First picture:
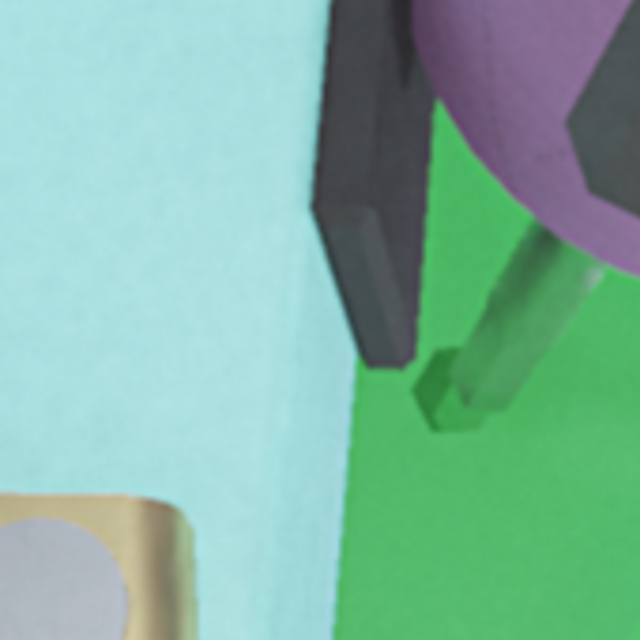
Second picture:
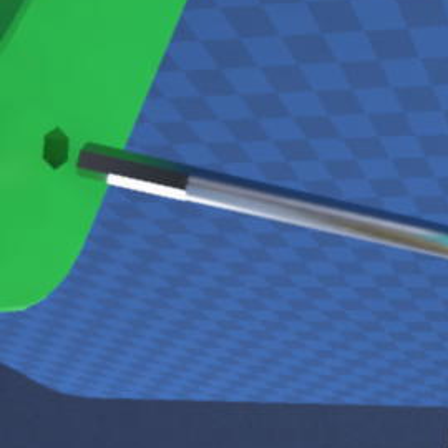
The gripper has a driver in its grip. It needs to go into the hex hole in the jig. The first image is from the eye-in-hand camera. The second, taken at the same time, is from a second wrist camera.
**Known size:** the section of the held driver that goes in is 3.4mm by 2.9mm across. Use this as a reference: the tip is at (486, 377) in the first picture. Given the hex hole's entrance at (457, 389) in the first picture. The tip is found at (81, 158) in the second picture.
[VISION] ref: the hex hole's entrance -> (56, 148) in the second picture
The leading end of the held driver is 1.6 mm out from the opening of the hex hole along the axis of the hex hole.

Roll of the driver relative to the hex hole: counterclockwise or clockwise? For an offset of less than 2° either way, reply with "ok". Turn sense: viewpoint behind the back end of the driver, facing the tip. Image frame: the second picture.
ok
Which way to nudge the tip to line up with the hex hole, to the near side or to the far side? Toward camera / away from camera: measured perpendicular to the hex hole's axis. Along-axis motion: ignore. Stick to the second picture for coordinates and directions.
Near side
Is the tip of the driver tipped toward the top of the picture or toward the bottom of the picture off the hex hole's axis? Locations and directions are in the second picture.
Up
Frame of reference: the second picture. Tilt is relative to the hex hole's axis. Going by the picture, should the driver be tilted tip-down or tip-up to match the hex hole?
tip-down
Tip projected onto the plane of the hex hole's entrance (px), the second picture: (65, 157)
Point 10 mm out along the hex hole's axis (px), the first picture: (397, 323)
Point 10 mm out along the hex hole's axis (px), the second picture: (157, 151)
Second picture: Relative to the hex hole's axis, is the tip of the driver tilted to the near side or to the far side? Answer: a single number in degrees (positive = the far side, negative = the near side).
-20
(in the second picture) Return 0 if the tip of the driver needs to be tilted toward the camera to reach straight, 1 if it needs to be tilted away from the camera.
1
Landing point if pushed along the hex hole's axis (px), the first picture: (495, 387)
